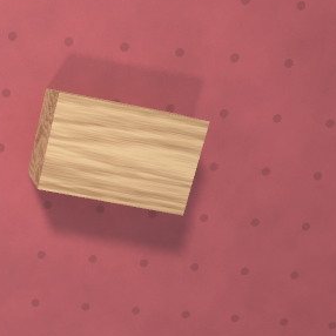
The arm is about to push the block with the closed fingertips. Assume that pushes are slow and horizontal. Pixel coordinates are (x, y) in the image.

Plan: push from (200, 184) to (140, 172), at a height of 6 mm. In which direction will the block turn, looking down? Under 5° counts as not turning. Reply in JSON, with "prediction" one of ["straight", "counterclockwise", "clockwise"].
{"prediction": "clockwise"}
